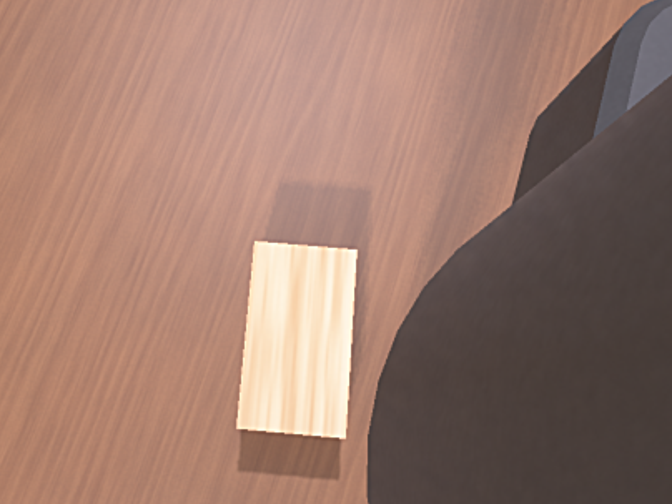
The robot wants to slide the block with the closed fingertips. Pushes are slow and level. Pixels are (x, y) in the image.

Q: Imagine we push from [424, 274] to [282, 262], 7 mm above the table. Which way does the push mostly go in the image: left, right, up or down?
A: left

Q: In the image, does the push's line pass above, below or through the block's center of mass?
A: Above it

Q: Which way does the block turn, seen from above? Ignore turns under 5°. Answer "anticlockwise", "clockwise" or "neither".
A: anticlockwise
